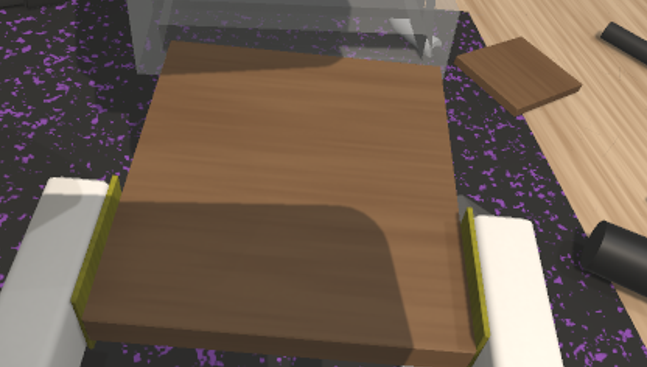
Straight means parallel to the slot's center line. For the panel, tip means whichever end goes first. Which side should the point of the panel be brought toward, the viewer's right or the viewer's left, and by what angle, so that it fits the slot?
The viewer's left, 6°
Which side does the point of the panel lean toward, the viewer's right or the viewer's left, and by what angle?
The viewer's right, 6°
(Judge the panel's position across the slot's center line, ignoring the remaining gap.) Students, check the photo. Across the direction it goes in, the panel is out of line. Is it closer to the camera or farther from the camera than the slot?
Farther
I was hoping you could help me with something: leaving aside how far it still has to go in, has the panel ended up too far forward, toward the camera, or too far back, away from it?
back
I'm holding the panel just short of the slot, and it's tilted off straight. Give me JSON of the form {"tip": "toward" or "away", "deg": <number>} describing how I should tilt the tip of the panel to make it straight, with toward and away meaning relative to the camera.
{"tip": "away", "deg": 4}
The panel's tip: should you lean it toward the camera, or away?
away
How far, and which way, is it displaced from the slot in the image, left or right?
1.8 mm right
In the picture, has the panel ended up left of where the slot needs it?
No
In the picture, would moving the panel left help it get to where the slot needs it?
Yes
